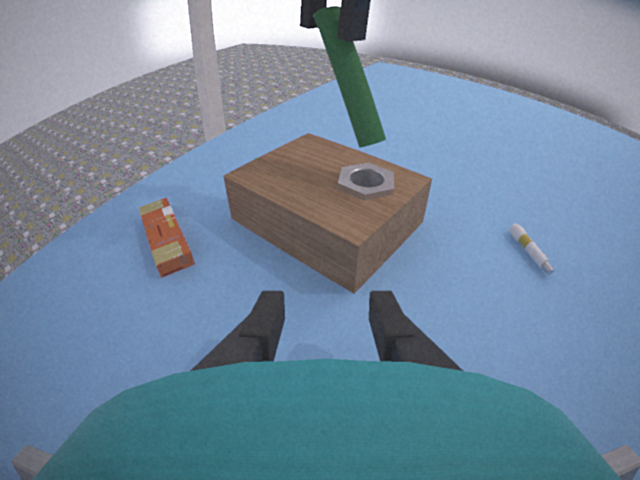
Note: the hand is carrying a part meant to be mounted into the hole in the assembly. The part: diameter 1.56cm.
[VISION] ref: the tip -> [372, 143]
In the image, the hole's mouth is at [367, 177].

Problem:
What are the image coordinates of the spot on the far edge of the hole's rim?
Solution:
[367, 168]

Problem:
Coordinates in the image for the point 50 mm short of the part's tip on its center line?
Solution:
[343, 56]

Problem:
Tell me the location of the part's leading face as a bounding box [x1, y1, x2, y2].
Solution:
[359, 139, 386, 147]

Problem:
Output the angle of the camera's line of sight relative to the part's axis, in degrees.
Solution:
85 deg

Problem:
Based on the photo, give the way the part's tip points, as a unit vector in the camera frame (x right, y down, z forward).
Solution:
[0.32, 0.91, 0.28]

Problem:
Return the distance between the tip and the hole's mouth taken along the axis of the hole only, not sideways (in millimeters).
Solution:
21 mm

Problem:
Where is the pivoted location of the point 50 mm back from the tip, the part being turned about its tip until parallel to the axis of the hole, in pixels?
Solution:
[379, 53]

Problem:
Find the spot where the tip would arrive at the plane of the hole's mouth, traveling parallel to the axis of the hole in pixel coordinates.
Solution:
[370, 175]

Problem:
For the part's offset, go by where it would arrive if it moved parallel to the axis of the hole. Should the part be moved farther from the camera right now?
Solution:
No

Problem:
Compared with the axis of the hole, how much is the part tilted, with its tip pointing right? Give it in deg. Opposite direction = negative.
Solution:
+22

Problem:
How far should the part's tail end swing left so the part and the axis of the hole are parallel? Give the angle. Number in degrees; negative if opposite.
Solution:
-22

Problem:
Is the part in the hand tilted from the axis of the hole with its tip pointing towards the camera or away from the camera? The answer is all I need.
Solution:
Towards

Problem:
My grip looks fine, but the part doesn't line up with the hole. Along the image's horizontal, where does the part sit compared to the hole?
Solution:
To the right of it.

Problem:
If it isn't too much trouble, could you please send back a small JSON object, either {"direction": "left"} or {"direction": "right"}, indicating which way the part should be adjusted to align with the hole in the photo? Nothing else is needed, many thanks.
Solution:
{"direction": "left"}
